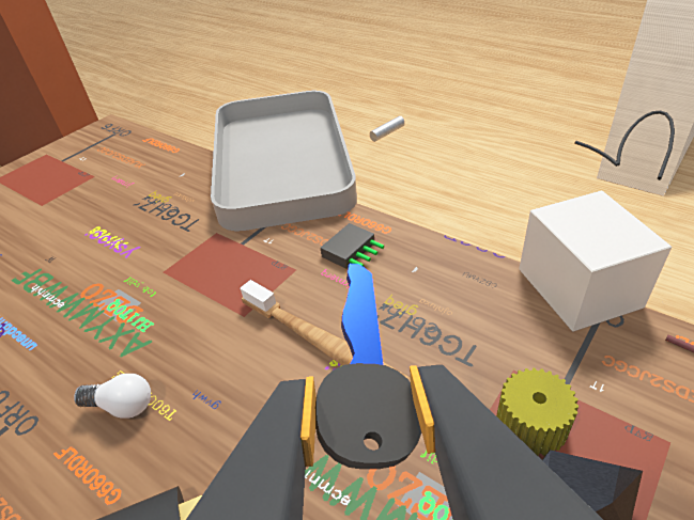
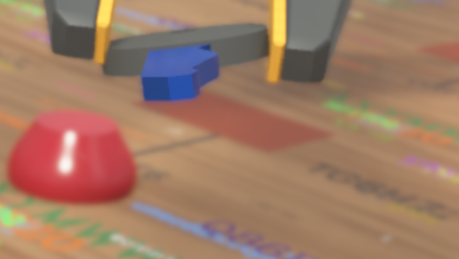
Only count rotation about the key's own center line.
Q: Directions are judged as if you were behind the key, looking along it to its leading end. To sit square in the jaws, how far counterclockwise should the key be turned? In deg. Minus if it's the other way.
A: 12.9

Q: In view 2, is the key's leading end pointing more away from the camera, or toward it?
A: Toward

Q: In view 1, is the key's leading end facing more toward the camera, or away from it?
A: Away
